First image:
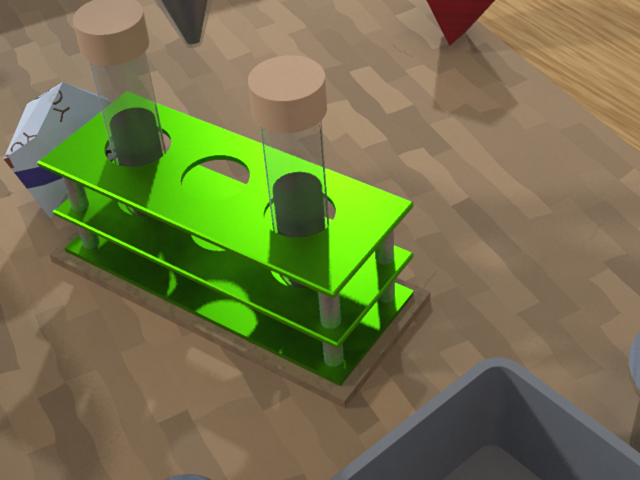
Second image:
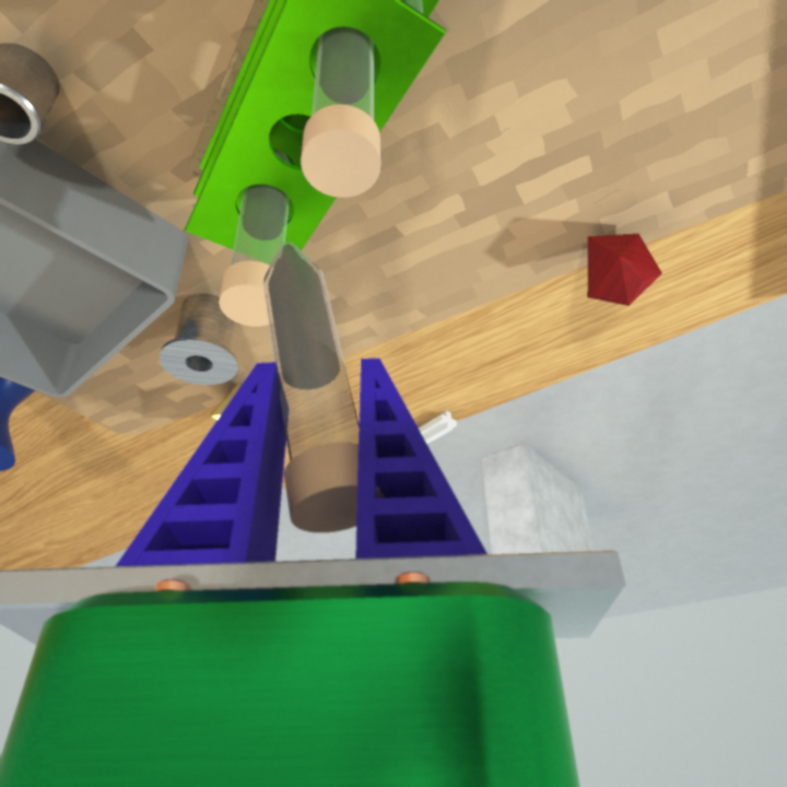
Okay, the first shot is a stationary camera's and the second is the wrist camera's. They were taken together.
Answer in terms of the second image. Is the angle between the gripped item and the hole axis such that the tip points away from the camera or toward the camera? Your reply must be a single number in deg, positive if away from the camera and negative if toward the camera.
+6
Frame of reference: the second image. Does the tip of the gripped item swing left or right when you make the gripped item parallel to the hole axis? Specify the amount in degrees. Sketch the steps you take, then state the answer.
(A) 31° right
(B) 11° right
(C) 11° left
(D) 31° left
Tip at [287, 247]
50 mm back along its center line: [318, 406]
If it were straight, that would be at [268, 419]
The difference has a component of 47.2 px right
At about 4.99 px/mm, that's 47.2 / 4.99 = 9.5 mm
Its rear end leans asin(9.5 / 50) = 11° that way, so its tip points left
Answer: B
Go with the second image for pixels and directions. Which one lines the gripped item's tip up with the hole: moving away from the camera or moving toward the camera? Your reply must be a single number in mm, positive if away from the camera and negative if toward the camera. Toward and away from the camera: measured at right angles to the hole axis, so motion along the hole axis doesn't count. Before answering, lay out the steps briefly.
The second image: tip at [287, 247], hole at [300, 143]
The first image: tip at [194, 45], hole at [215, 177]
Let g be the gap along the axis, d the offset away from the second image's camera, and s the offset to the right in the second image
s ≈ -0.8 mm
In the second image it looks 24.3 mm out along the axis: 0.58 g + 0.82 d = 24.3
In the first image it looks 31.1 mm out along the axis: 0.77 g - 0.27 d + 0.59 s = 31.1
Solving: g = 41.2 mm, d = 0.5 mm
Answer: -0.5
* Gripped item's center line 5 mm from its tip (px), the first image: [190, 24]
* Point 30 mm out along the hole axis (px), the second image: [293, 214]
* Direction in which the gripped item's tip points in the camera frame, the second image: [-0.23, -0.78, 0.59]
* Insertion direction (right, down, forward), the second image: [-0.02, -0.83, 0.55]
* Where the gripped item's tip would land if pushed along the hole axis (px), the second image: [297, 144]
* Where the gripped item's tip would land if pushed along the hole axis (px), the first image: [216, 179]
